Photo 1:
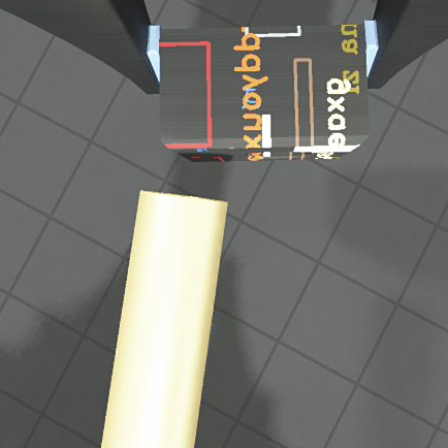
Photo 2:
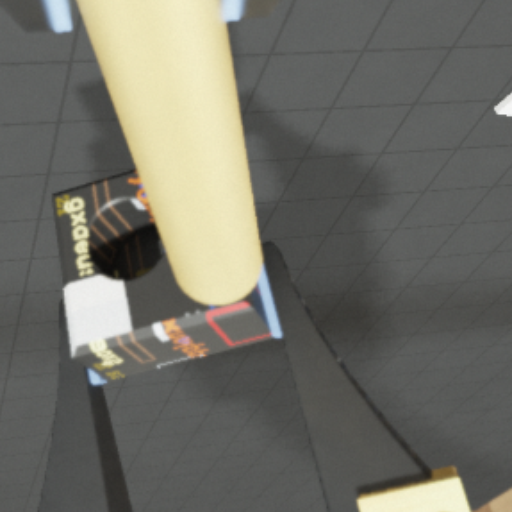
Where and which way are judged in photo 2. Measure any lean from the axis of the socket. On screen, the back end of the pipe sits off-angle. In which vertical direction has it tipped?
Up
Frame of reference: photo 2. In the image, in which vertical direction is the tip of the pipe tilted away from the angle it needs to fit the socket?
Down
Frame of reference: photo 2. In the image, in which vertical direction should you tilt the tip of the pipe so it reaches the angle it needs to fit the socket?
Up
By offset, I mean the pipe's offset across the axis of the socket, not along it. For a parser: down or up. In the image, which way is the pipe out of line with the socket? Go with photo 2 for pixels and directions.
down
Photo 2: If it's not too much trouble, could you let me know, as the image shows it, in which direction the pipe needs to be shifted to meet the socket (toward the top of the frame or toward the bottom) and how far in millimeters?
Toward the top of the frame, 9.5 mm
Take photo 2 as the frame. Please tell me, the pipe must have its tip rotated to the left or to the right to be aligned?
To the right.
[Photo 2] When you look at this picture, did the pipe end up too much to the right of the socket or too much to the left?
right
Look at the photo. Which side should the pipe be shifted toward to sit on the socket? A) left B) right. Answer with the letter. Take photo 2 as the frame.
A
